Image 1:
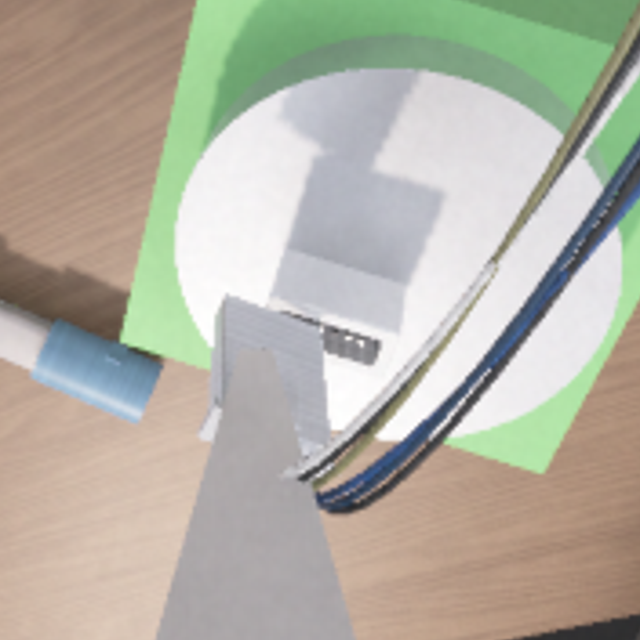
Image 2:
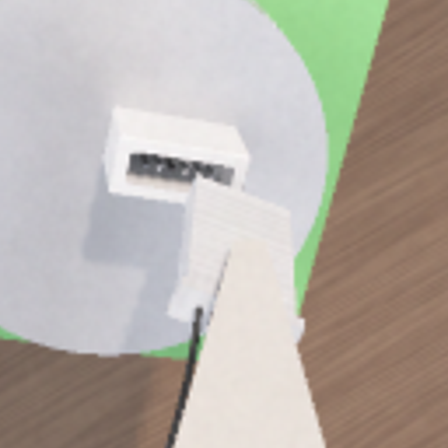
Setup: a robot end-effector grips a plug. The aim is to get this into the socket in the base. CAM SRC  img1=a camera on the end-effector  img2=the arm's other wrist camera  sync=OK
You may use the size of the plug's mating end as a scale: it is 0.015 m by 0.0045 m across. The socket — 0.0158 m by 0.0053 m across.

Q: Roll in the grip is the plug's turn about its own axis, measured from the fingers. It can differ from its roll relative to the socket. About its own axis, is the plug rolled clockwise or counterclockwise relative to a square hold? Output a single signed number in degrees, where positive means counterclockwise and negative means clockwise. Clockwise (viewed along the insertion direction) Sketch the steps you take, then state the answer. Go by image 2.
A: Across its tip, its midline runs from x=191, y=186 to x=284, y=222
Square in the fingers, that would run from x=187, y=204 to x=289, y=204
So it's rolled about 24° clockwise
Answer: -24

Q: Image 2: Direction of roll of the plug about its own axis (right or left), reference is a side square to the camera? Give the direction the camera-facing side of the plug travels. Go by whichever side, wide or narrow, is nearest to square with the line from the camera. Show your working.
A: Across its tip, its midline runs from x=191, y=186 to x=284, y=222
Square to the camera, that would run from x=187, y=203 to x=289, y=205
So it's rolled about 22° right
Answer: Right

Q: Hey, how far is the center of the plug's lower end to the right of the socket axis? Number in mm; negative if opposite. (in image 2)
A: 6.5

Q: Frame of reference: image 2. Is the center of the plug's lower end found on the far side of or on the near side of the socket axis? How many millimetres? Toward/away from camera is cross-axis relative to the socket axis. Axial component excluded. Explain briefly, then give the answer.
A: Image 2: tip at x=238, y=204, socket at x=180, y=175
Image 1: tip at x=268, y=322, socket at x=326, y=338
Let g be the gap along the axis, d the offset away from image 2's camera, and s the offset to the right in image 2
s ≈ 6.5 mm
In image 2 it looks 6.7 mm out along the axis: 0.41 g + 0.91 d - 0.04 s = 6.7
In image 1 it looks -0.4 mm out along the axis: 0.61 g - 0.72 d + 0.34 s = -0.4
Solving: g = 3.1 mm, d = 6.3 mm
Answer: 6.3 mm to the far side

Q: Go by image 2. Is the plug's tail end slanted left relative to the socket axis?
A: Yes

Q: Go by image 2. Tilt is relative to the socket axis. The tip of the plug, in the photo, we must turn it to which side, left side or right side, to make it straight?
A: left

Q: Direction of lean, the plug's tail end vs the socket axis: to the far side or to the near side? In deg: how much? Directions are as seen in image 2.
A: 2 degrees to the far side

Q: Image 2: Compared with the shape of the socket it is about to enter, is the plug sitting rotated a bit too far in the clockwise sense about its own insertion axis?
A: Yes

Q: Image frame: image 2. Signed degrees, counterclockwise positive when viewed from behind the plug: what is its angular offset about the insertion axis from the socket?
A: -9

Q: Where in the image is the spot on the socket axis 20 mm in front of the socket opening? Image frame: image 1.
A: x=306, y=429

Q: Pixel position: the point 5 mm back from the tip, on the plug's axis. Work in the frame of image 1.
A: x=268, y=340

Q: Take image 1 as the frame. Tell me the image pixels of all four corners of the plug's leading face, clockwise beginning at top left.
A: x=225, y=291, x=322, y=328, x=309, y=352, x=213, y=316

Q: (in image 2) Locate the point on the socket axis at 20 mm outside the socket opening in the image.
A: x=199, y=235

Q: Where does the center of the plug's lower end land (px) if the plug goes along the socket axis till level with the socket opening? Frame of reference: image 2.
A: x=235, y=196

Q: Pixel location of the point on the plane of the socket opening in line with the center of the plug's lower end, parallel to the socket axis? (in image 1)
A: x=271, y=310

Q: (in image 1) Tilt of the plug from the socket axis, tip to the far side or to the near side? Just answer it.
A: Far side

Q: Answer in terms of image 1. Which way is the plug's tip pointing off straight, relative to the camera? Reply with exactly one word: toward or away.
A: away
